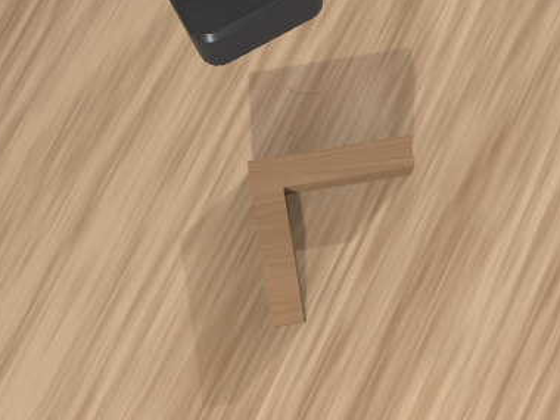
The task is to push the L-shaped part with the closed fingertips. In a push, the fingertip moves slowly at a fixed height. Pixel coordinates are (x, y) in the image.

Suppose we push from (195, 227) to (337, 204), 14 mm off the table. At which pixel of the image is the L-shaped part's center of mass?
(308, 208)

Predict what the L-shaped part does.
It slides along with almost no turn.
